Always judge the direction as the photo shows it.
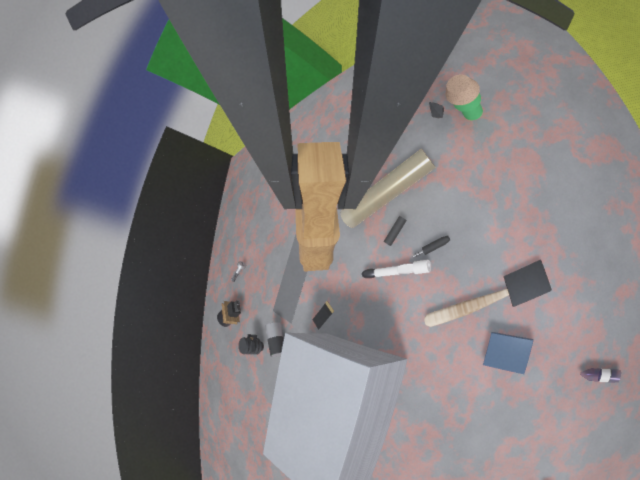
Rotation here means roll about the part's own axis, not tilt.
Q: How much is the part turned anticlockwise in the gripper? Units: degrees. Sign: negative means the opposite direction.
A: 4.4
